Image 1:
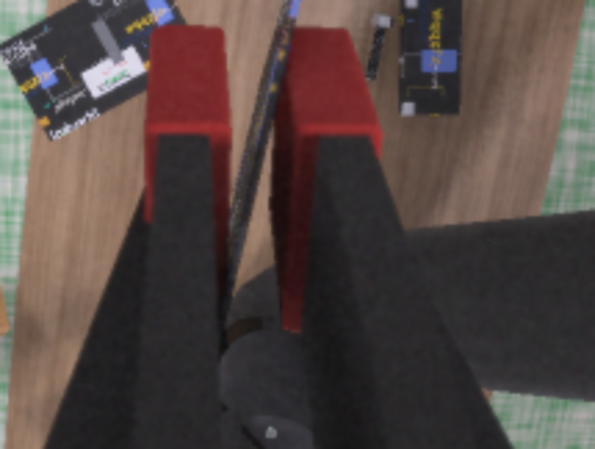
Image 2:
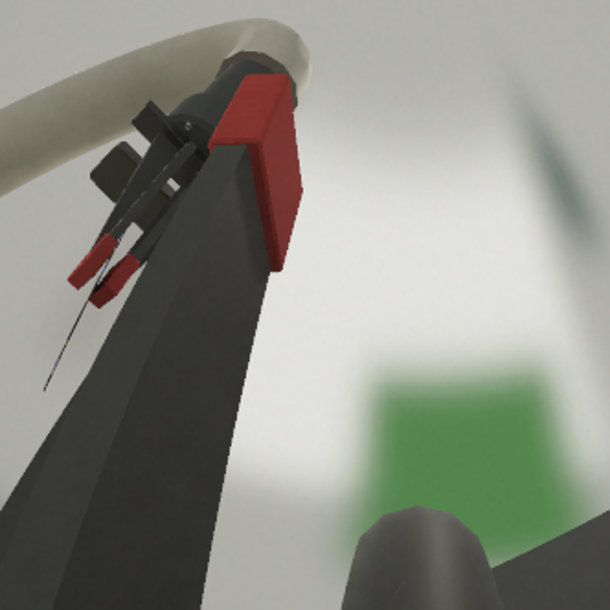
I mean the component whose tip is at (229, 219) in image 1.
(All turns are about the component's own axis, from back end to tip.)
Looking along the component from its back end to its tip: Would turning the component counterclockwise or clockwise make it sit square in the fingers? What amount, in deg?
13 degrees counterclockwise

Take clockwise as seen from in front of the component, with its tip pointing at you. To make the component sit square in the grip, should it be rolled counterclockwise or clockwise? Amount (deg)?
13 degrees clockwise

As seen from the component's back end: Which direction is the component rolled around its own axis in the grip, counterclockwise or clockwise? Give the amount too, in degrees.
13 degrees clockwise

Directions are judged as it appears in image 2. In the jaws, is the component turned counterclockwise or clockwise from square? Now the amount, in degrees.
13 degrees counterclockwise
